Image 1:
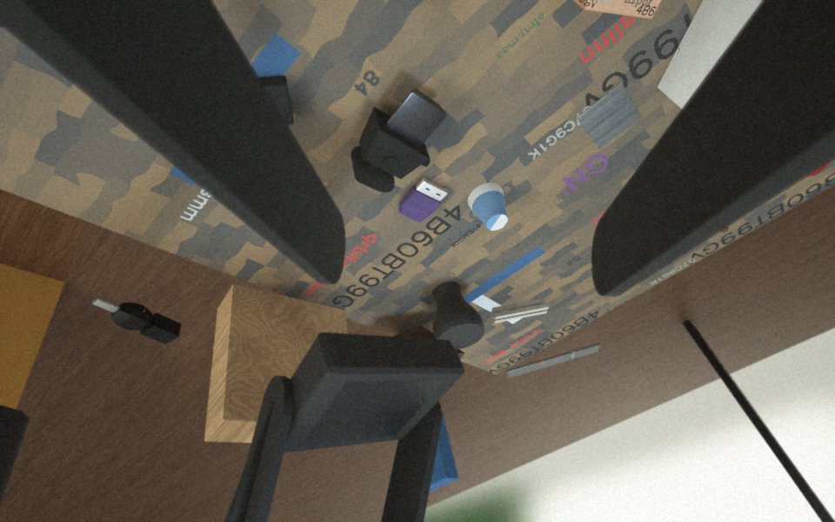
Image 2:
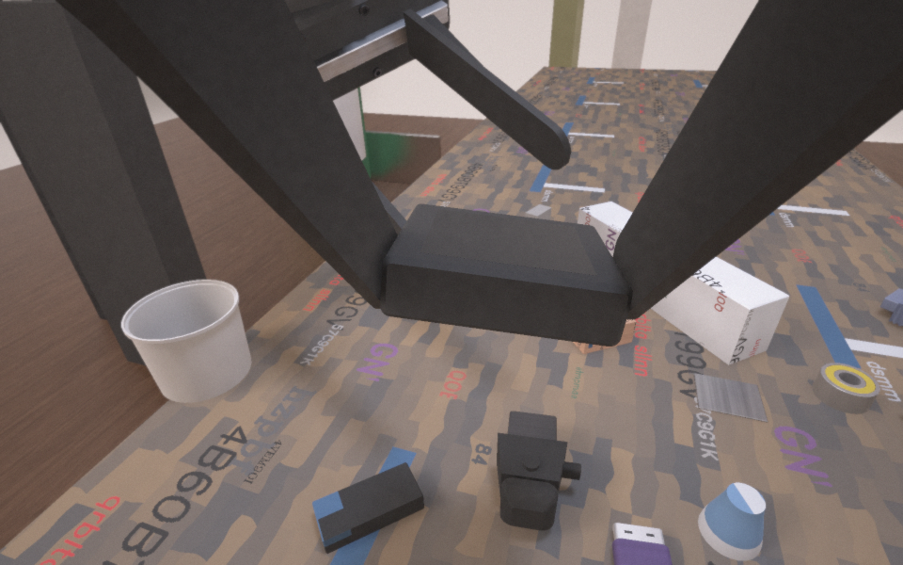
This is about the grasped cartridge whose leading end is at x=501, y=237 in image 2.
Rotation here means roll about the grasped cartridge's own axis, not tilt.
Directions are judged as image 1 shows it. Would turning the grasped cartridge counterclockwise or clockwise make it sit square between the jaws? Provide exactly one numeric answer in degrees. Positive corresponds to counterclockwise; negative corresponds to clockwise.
-7

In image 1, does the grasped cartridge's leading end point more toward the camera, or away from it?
Toward

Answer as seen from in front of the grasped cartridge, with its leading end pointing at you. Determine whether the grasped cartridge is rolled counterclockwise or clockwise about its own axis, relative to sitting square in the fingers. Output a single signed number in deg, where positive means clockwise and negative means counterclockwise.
-7

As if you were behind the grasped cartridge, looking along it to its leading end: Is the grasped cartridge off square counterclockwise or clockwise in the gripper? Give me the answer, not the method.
Clockwise
